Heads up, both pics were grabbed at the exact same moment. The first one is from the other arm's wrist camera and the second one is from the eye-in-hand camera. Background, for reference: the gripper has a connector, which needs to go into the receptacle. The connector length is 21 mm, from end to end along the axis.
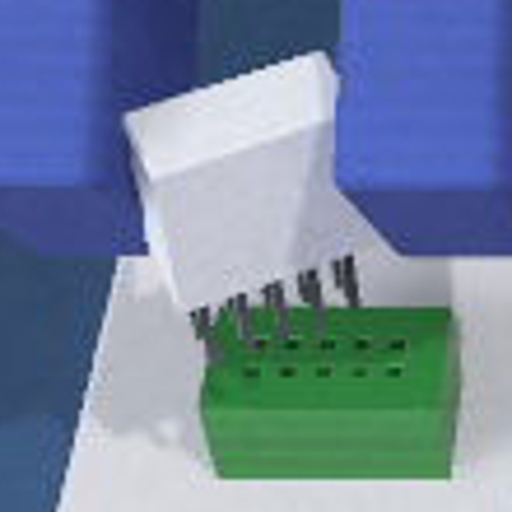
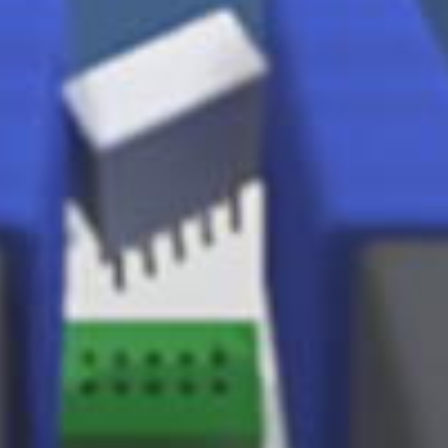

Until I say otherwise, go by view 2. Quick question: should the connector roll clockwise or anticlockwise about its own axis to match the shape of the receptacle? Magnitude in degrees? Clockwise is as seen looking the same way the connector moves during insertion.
Clockwise, 29 degrees
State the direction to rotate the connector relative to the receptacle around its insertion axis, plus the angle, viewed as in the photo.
clockwise, 29°
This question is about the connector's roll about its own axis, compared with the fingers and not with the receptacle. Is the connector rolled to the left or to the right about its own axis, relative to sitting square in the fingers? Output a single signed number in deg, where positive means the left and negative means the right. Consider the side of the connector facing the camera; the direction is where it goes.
-29
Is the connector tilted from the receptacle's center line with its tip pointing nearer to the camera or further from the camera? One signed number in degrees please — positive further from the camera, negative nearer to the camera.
0
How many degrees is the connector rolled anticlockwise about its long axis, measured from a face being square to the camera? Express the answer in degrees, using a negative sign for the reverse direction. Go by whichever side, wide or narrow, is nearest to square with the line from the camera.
28
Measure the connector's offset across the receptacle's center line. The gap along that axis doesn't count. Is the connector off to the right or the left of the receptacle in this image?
The right
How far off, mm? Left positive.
-1 mm
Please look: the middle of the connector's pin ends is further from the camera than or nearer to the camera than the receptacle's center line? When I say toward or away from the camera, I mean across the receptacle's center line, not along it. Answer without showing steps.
Further
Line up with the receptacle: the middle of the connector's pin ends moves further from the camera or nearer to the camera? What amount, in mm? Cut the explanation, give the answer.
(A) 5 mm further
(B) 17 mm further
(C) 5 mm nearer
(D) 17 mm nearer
C
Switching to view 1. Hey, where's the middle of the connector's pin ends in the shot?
[278, 323]
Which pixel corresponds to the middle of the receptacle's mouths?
[326, 356]
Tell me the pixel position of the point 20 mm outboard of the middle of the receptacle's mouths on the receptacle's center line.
[285, 167]
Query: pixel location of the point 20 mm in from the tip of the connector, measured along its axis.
[241, 119]
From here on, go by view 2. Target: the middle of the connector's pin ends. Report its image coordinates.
[170, 246]
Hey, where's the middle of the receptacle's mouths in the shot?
[152, 373]
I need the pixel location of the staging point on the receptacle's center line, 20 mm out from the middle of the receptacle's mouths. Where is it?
[154, 226]
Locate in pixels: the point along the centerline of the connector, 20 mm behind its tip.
[163, 84]
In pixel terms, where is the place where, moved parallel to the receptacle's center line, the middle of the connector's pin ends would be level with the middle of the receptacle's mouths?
[168, 314]
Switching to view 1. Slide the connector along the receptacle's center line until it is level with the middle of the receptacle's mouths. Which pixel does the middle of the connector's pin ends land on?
[298, 410]
